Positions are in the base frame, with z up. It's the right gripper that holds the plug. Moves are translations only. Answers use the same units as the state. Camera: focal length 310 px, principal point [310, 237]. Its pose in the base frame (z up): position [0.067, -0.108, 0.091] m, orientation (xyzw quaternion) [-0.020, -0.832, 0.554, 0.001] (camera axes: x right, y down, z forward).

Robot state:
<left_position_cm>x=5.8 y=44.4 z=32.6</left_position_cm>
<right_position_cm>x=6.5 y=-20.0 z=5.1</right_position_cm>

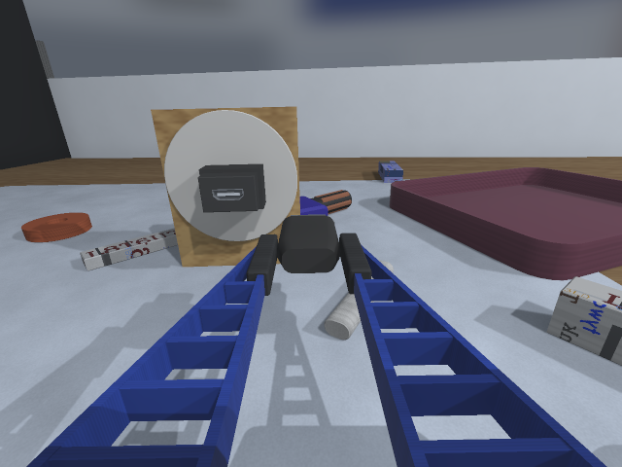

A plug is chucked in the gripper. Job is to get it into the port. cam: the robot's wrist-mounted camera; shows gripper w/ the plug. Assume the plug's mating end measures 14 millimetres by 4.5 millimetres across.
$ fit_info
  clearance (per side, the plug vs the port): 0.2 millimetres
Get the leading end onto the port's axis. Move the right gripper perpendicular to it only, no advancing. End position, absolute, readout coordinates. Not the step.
x=10.4 y=-20.0 z=5.4
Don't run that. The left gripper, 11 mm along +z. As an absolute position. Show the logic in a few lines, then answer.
Now at x=5.8 y=44.4 z=32.6
Move by x=0.0 y=0.0 z=1.1
x: 5.8 + 0.0 = 5.8
y: 44.4 + 0.0 = 44.4
z: 32.6 + 1.1 = 33.7
Answer: x=5.8 y=44.4 z=33.7
